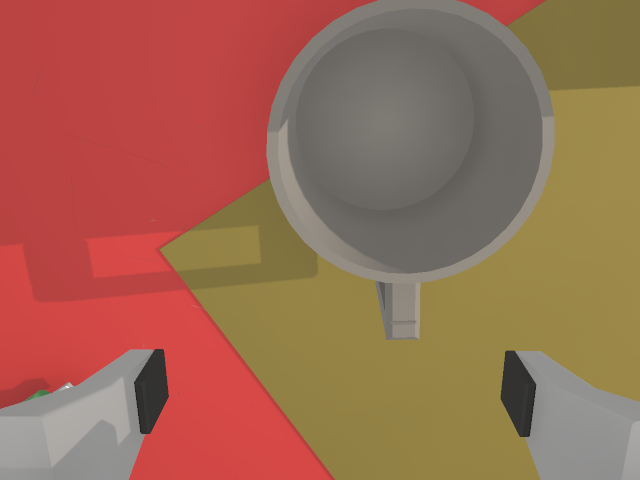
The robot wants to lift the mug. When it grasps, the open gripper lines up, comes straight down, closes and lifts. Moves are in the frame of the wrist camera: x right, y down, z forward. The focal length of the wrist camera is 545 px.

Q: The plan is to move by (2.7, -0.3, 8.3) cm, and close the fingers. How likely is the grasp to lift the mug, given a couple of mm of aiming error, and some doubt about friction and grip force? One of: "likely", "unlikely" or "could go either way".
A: likely

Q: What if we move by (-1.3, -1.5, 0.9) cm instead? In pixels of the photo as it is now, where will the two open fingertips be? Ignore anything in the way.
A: (125, 305) and (438, 305)

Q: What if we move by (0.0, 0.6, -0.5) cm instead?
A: (161, 405) and (509, 407)
